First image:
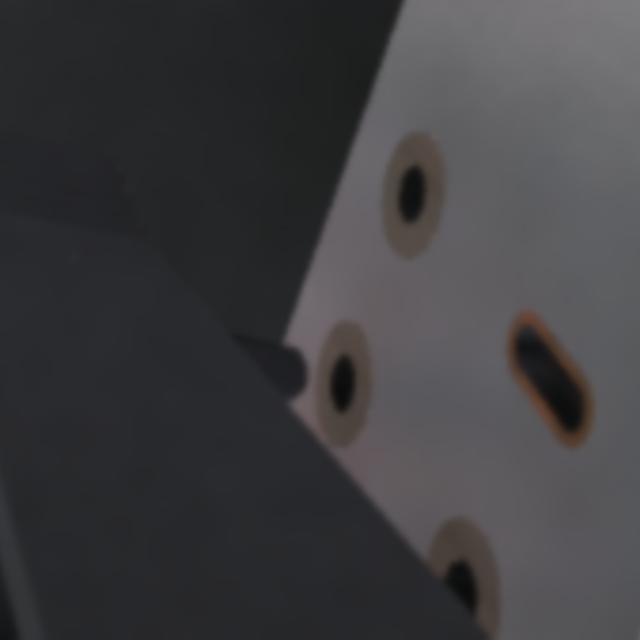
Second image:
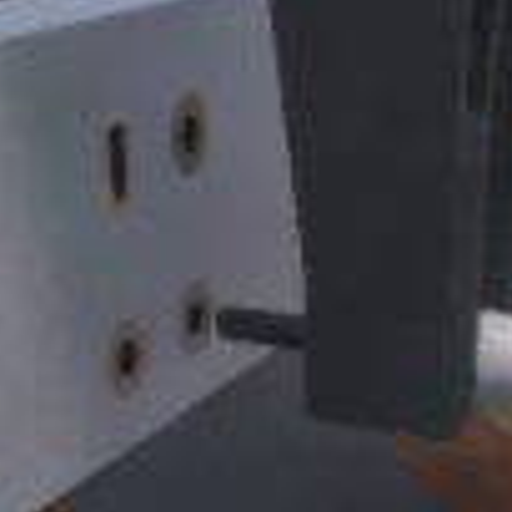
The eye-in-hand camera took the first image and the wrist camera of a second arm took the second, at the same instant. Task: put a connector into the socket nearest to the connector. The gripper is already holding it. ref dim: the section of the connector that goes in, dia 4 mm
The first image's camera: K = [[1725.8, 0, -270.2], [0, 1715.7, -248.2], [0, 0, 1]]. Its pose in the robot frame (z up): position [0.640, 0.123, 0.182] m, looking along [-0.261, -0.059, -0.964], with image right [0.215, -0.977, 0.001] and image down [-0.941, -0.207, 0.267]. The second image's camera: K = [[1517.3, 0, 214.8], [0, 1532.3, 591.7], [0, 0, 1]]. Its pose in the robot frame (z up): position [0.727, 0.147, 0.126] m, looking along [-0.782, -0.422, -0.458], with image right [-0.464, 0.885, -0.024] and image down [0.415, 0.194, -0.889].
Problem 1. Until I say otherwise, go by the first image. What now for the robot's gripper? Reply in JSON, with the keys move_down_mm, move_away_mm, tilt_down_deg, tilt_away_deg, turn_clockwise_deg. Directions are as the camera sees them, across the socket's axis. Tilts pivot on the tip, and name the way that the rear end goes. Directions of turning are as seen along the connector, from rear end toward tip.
{"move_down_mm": 0.0, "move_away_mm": 0.0, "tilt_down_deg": 0, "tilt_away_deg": 0, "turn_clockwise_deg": 0}
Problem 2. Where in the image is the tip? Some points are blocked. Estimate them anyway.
(300, 375)
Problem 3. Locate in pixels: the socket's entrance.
(343, 383)
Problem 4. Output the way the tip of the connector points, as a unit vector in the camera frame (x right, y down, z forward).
[0.98, 0.21, 0.06]
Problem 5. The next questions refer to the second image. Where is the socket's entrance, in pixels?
(195, 318)
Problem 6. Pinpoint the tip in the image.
(220, 321)
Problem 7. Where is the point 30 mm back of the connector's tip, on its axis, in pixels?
(459, 354)
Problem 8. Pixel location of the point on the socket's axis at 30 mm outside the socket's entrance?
(431, 350)
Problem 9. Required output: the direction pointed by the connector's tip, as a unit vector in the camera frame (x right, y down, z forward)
[-0.89, -0.20, 0.42]
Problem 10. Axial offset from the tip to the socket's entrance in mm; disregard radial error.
3 mm
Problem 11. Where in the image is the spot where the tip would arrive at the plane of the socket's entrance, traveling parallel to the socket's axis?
(195, 318)
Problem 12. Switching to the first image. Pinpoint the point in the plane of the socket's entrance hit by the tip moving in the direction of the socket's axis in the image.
(343, 383)
